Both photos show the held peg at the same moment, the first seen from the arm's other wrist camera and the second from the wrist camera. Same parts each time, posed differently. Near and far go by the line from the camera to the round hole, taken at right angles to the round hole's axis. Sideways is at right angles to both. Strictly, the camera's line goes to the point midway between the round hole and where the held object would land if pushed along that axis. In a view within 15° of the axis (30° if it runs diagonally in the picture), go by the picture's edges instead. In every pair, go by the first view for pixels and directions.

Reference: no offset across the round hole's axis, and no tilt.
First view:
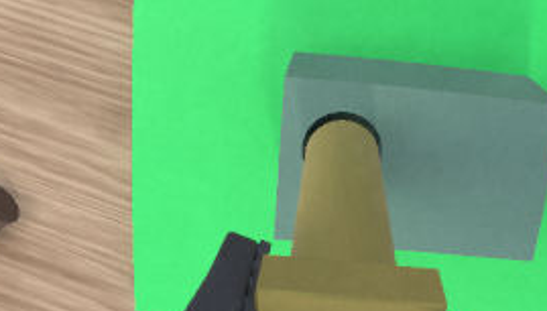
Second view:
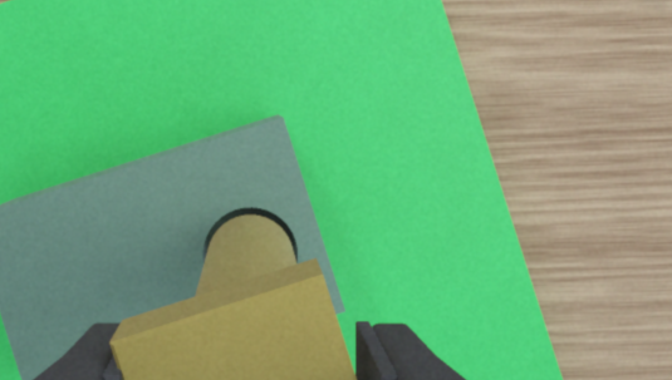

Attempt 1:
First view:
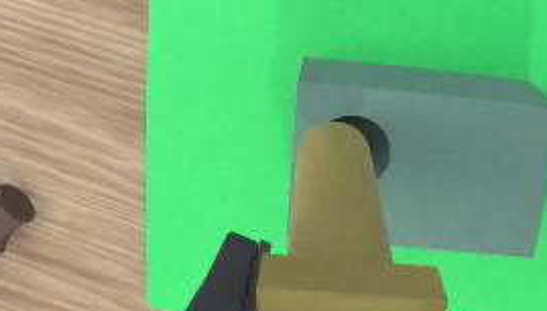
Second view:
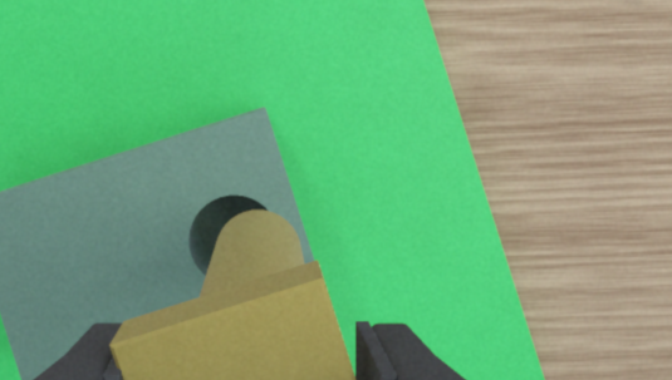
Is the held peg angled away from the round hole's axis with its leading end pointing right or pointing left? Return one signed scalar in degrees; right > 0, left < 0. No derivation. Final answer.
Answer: -1
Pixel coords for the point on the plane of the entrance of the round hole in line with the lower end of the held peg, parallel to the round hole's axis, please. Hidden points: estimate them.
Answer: [334, 143]

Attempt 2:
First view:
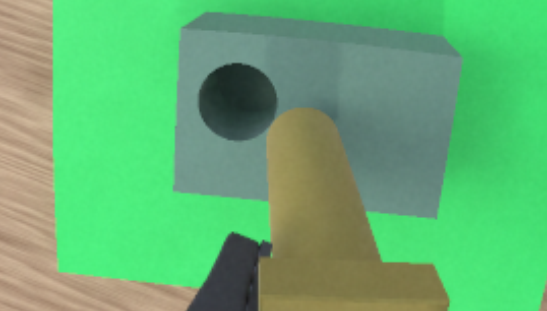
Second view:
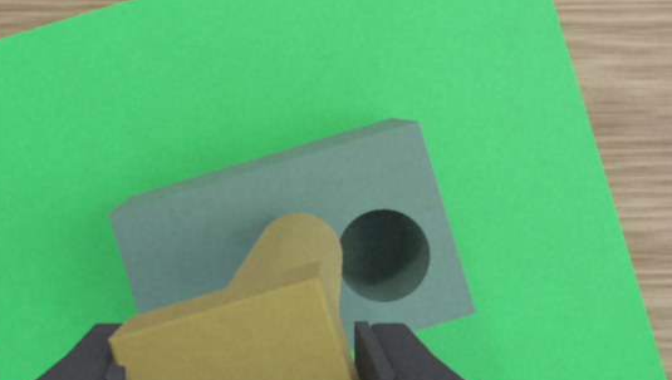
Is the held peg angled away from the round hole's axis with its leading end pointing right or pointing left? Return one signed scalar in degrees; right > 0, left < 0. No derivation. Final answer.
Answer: -6
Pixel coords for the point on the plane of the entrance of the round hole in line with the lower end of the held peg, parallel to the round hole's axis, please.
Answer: [304, 134]

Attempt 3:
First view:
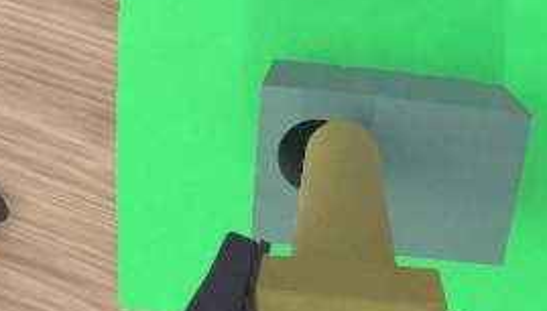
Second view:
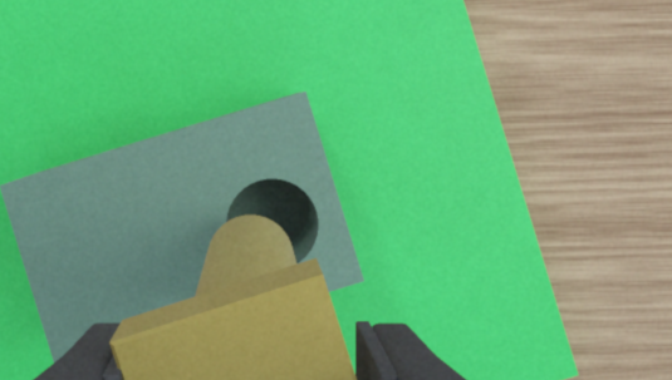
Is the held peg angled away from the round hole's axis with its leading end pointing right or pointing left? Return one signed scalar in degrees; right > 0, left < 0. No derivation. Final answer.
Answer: 0
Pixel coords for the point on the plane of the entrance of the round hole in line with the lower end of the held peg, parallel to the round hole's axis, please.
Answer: [342, 144]

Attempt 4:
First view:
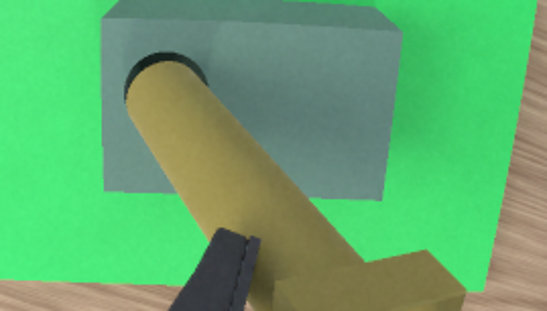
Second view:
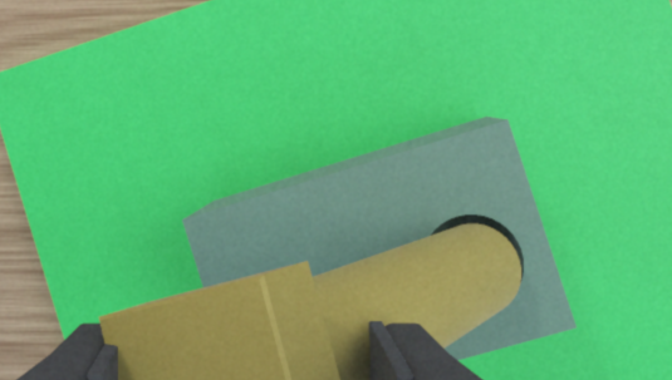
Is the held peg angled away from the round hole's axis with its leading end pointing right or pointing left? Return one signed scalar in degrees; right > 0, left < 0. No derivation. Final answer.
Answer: -23
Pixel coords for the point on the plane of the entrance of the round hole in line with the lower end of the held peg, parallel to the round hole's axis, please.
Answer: [166, 92]

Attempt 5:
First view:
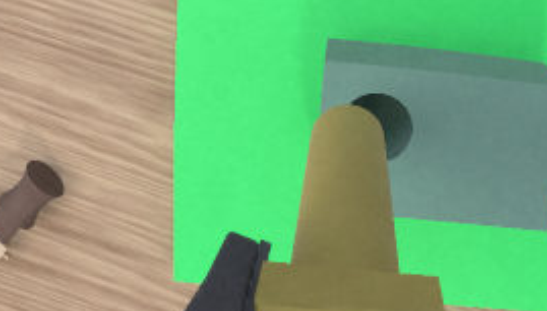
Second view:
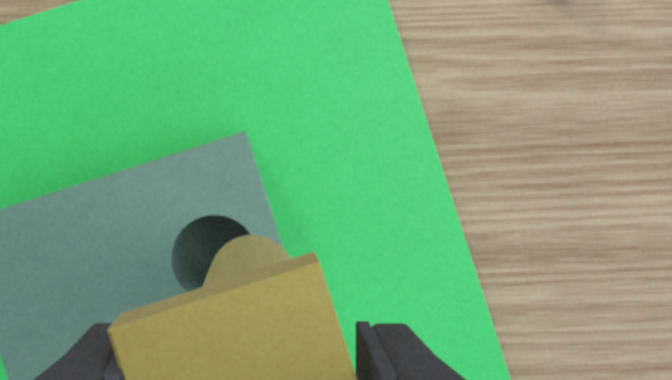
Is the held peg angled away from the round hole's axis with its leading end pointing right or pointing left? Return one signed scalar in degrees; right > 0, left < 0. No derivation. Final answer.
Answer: 1
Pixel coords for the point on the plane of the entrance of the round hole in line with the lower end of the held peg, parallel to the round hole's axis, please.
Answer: [347, 114]
